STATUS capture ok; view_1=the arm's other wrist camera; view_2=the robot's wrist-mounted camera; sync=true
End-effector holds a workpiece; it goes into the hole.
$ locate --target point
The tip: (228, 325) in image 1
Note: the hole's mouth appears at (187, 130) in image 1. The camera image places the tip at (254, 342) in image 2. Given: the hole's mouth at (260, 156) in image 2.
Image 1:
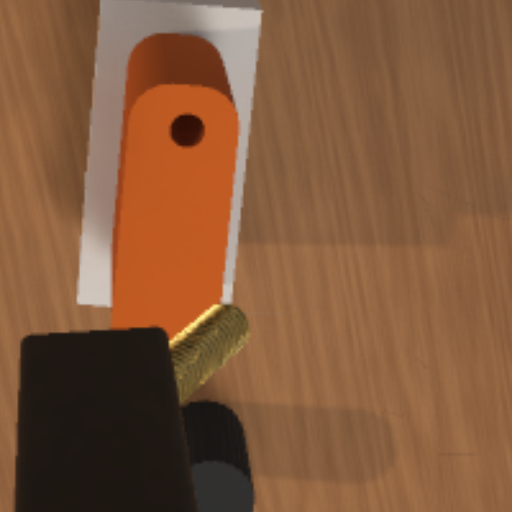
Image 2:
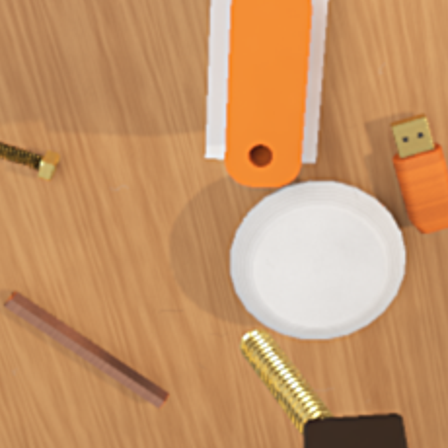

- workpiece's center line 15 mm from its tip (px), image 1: (181, 366)
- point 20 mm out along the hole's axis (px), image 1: (193, 168)
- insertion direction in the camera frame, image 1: [0.05, -0.19, 0.98]
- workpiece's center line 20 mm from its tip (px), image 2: (306, 410)
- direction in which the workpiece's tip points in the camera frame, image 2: [-0.48, -0.40, 0.79]
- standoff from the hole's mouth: 8.5 cm
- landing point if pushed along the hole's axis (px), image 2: (257, 168)
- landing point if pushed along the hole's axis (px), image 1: (192, 112)
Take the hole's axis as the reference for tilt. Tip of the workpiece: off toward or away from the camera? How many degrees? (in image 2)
Toward, 5.2°
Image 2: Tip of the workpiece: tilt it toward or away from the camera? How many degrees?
Away, 5.2°
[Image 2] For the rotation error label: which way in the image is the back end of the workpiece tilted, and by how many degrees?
Right, 25.3°
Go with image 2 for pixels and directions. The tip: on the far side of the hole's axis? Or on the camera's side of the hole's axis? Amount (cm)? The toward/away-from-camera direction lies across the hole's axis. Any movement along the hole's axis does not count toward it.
far side, 0.3 cm
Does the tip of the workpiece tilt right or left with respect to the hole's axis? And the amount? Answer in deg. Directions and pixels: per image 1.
right, 23.7°
